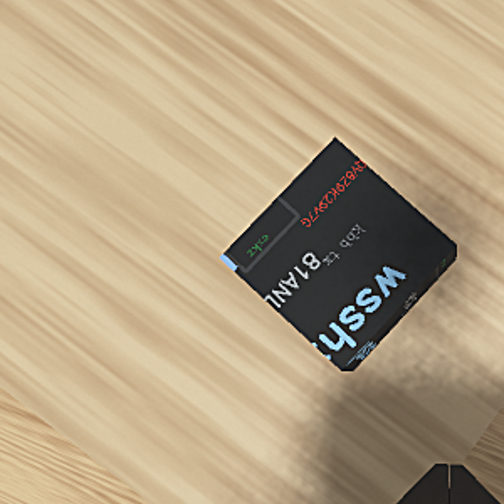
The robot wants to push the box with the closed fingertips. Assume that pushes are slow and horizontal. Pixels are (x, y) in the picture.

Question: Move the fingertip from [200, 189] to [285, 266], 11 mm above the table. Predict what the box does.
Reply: It slides, and turns counterclockwise by about 30° (seen from above).
